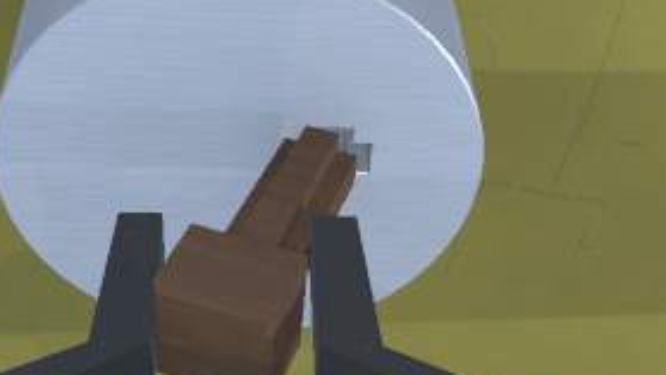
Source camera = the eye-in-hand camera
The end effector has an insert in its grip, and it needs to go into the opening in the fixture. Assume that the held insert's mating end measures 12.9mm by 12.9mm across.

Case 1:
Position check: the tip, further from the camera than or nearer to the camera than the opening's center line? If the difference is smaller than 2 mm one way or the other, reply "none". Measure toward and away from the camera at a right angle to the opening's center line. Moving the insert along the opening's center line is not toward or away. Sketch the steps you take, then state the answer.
Tip at [321, 158], opening at [331, 158]
Gap along the axis ≈ 4.0 mm
Pushed straight in, it lands at [320, 143]
Its miss has a component of 16.2 px nearer to the camera
Scale that way ≈ 4.34 px/mm
Offset = 16.2 / 4.34 = 3.7 mm
=> Nearer
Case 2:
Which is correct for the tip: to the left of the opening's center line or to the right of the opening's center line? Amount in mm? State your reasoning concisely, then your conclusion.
Tip at [321, 158], opening at [331, 158]
Gap along the axis ≈ 4.0 mm
Pushed straight in, it lands at [320, 143]
Its miss has a component of 10.1 px to the left
Scale that way ≈ 5.73 px/mm
Offset = 10.1 / 5.73 = 1.8 mm
=> 1.8 mm left
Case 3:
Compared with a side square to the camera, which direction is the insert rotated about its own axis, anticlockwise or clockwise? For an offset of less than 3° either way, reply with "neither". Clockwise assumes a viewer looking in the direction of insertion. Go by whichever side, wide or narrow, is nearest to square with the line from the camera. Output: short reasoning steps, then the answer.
Across its tip, its midline runs from [289, 150] to [353, 166]
Square to the camera, that would run from [292, 141] to [350, 175]
So it's rolled about 20° anticlockwise
=> Anticlockwise
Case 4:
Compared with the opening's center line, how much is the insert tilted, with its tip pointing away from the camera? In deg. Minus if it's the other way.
8
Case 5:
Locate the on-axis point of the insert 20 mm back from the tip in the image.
[281, 227]
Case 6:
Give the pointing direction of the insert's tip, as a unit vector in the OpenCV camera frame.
[0.37, -0.61, 0.70]
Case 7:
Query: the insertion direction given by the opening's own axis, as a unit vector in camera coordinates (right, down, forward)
[0.01, -0.72, 0.69]
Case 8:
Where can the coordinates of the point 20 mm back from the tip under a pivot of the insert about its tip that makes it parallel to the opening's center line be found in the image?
[326, 241]
